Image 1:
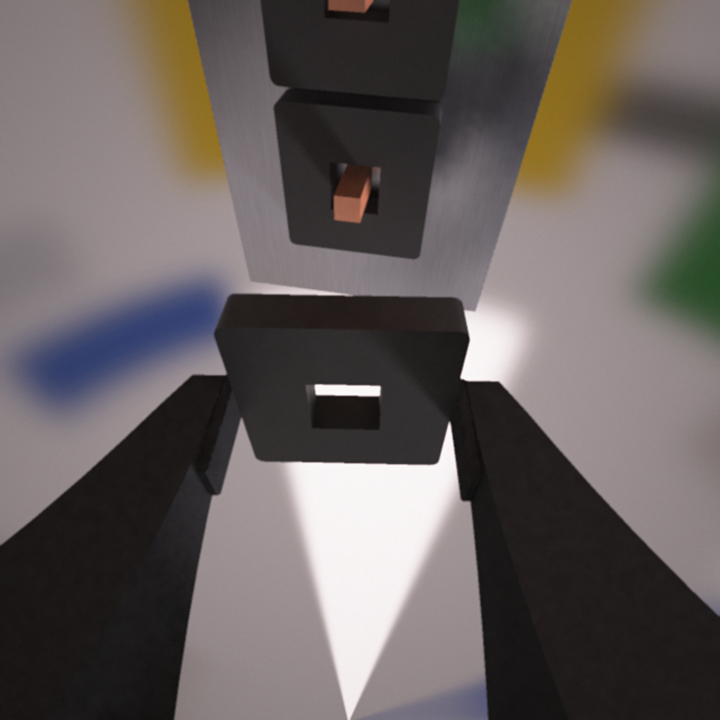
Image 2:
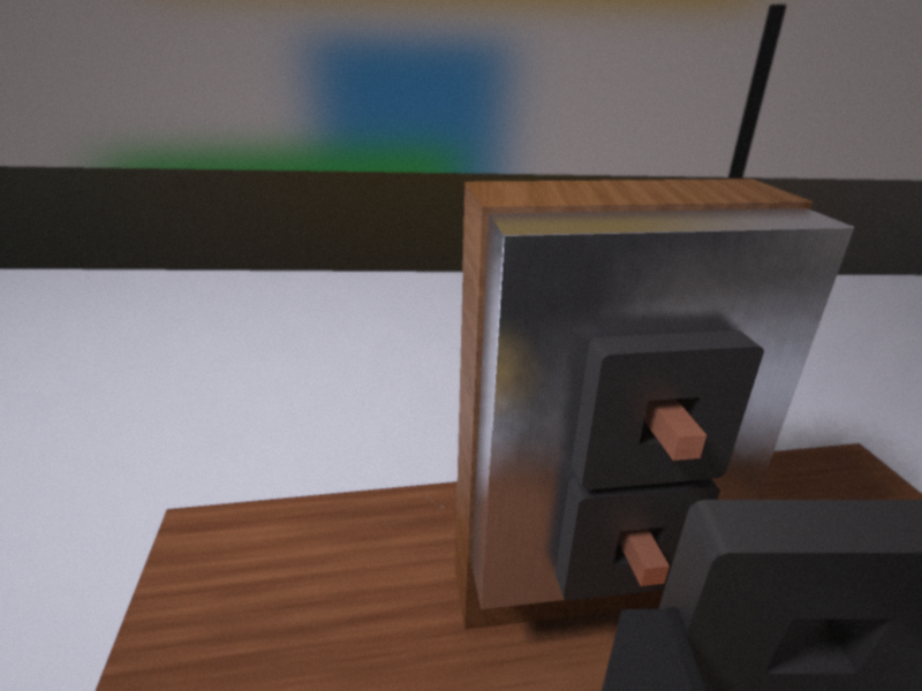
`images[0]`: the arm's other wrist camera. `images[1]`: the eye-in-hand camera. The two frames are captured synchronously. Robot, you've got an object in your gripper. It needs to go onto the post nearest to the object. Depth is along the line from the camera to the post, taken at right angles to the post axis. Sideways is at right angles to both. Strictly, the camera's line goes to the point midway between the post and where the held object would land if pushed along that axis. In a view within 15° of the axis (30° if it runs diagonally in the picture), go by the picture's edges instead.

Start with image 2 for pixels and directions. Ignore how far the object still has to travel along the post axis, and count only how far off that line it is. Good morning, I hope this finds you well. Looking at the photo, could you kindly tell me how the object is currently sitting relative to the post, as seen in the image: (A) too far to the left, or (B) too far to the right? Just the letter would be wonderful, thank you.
A
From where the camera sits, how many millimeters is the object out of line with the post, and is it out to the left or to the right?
1.1 mm, to the left
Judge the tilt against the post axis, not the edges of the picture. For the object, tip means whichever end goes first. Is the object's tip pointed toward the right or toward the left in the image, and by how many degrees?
Toward the right, 9°
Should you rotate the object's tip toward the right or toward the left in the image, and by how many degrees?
Toward the left, 9°
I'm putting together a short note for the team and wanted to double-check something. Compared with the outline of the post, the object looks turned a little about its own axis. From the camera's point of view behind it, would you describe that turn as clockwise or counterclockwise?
Counterclockwise
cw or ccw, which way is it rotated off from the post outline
ccw
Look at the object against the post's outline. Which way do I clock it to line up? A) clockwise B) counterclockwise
A
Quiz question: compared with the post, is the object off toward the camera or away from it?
Toward it
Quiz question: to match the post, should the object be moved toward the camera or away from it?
Away from it
